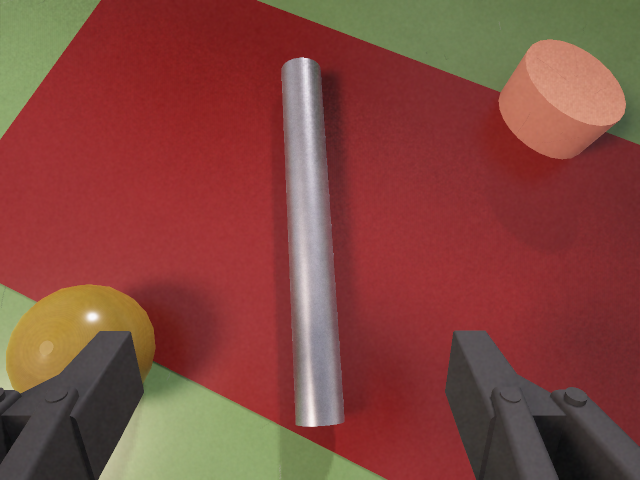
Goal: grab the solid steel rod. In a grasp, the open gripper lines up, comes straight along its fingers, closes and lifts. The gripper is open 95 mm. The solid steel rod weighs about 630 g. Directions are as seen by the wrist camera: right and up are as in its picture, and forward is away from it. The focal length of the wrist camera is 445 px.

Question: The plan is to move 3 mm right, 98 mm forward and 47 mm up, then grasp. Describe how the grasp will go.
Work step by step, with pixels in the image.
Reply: Open fingertips: (220, 223) and (401, 222)
Their height above the table: 13 mm
Way in: clear.
The fingers overlap it by 23 mm from their tips.
Width at the pads: 23 mm
Once gripped, the pads press on it about 5° from head-on.
Weight: about 630 g
Center of mass: (309, 227)
The pads can hold that.
Answer: It's held firmly, and lifts cleanly.
